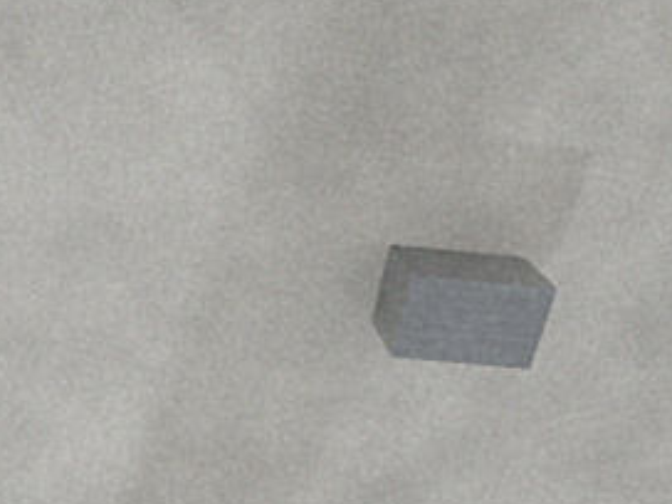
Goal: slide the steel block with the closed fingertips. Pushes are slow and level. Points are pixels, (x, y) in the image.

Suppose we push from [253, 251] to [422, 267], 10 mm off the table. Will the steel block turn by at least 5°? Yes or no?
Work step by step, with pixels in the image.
In the image, it goes mostly right.
The center of mass is at [458, 305].
The push's line passes above the center of mass.
Pushing right, above the center of mass, turns it clockwise.
Answer: Yes
